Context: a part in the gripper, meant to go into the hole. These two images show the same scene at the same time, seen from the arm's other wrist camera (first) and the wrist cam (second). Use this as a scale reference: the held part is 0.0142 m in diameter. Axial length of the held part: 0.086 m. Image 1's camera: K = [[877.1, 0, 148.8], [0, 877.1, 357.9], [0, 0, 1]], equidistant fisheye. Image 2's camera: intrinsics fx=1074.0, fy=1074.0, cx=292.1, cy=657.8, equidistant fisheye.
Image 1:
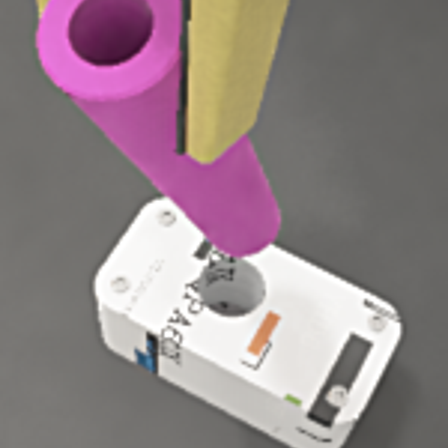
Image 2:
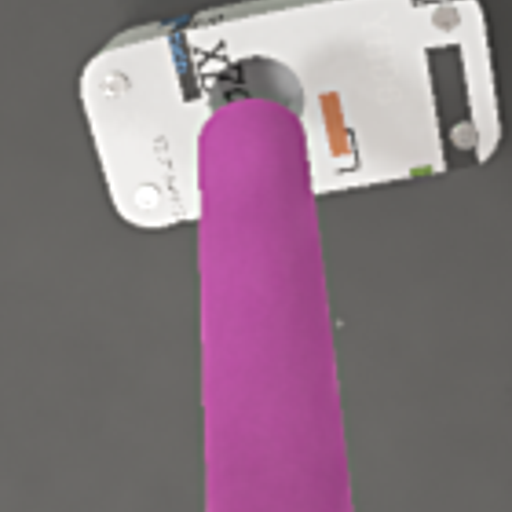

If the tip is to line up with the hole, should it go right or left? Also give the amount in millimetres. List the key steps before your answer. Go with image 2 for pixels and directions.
Tip at (252, 141), hole at (256, 100)
Gap along the axis ≈ 26.0 mm
Pushed straight in, it lands at (258, 100)
Its miss has a component of 1.3 px right
Scale that way ≈ 6.61 px/mm
Offset = 1.3 / 6.61 = 0.2 mm
Final answer: 0.2 mm left

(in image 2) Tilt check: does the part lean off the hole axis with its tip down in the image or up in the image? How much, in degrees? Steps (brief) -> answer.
Tip at (252, 141)
50 mm back along its center line: (275, 447)
If it were straight, that would be at (233, 279)
The difference has a component of 187.4 px down in the image
At about 9.33 px/mm, that's 187.4 / 9.33 = 20.1 mm
Its tail end leans asin(20.1 / 50) = 24° that way, so its tip points up in the image
Final answer: 24° up
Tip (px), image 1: (241, 219)
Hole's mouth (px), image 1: (231, 286)
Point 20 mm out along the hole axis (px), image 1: (238, 236)
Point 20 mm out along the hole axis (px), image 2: (252, 131)
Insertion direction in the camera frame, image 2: [0.00, -0.67, 0.74]
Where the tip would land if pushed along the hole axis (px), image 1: (232, 287)
